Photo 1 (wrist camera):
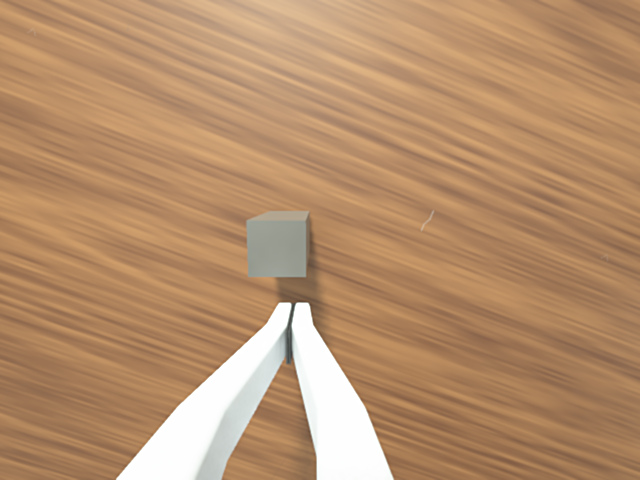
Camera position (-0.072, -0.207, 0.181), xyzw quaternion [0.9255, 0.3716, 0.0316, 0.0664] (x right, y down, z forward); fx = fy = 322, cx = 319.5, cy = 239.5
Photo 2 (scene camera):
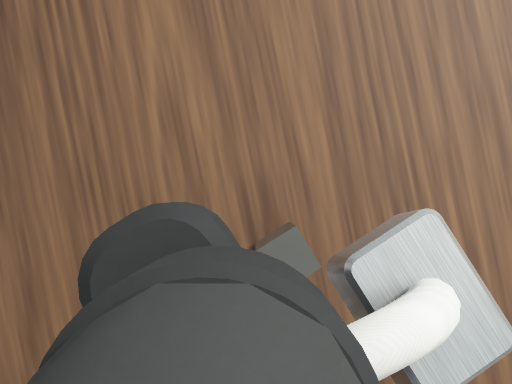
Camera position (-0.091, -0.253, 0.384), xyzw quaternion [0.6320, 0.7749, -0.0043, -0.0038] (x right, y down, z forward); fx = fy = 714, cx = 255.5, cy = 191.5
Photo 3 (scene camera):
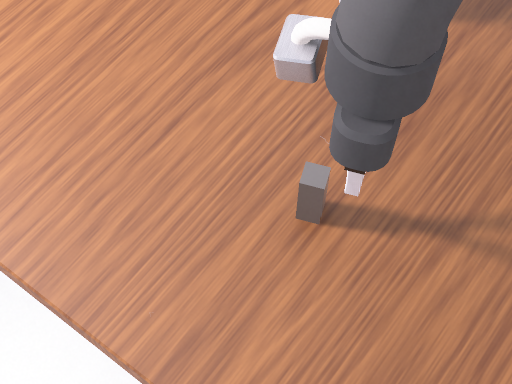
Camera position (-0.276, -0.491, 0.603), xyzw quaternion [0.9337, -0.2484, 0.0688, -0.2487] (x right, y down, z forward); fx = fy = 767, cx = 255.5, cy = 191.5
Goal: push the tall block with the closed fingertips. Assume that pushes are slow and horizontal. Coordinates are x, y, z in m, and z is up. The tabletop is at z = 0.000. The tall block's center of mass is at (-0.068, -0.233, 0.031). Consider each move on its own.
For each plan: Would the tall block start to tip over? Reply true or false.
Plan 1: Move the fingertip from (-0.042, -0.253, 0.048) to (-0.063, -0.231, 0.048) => true
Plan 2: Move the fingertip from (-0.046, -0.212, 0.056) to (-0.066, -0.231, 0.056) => true
